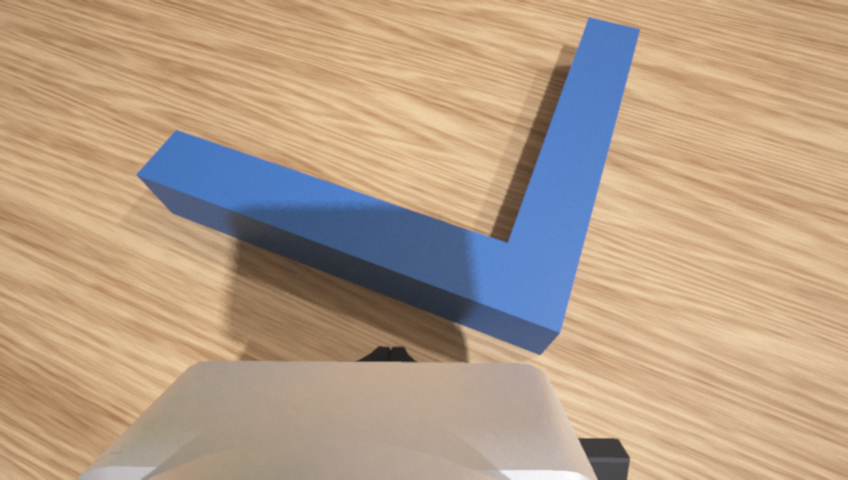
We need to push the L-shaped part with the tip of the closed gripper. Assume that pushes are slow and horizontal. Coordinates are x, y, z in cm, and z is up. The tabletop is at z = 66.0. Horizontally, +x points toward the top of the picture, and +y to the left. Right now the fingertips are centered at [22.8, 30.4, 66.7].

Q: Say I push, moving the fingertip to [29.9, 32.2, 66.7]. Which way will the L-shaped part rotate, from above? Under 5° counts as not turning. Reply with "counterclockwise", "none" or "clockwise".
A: clockwise
